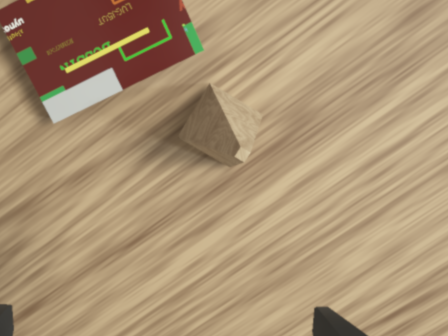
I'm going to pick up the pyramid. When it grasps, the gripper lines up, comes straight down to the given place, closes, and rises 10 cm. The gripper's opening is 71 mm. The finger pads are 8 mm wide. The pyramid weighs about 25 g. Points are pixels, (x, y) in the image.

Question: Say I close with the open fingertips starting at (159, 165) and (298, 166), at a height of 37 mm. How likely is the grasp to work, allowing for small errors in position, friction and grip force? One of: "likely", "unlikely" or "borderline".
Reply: unlikely
